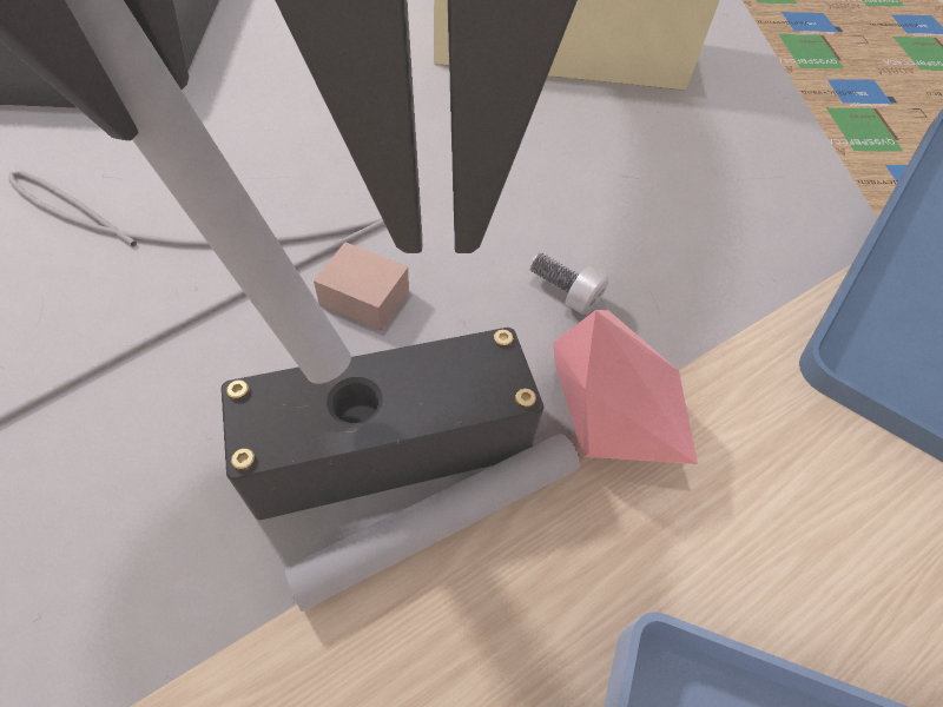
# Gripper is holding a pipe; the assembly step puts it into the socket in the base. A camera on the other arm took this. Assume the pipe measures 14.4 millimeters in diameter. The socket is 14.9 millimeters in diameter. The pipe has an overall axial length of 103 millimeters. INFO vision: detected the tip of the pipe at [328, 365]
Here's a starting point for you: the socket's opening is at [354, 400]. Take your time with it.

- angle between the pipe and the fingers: 18°
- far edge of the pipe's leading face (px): [328, 350]
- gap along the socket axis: 20 mm
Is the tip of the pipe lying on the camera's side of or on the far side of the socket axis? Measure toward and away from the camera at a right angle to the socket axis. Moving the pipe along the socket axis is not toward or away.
far side
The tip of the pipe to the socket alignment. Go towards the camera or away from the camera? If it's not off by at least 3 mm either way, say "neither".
neither
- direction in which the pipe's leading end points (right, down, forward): [0.32, 0.69, 0.65]
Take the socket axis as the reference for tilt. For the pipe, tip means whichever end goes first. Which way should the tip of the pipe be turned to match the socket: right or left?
Left
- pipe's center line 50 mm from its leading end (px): [232, 225]
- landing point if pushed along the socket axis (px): [337, 398]
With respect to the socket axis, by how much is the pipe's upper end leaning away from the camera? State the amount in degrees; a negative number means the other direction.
+19
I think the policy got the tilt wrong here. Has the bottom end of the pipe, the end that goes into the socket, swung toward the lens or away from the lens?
toward
